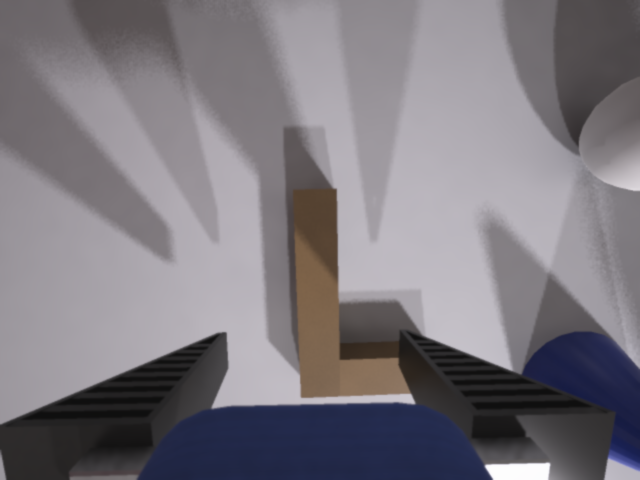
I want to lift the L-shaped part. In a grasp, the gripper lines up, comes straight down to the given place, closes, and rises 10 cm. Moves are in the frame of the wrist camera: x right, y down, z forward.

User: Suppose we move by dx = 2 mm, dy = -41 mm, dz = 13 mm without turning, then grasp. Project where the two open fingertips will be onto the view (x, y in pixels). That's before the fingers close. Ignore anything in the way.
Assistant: (241, 243) and (394, 242)

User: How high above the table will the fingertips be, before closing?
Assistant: 6 mm

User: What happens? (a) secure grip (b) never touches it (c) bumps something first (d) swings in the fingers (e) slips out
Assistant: a

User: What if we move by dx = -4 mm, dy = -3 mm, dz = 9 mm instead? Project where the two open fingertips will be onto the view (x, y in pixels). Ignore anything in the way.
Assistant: (224, 333) and (382, 330)
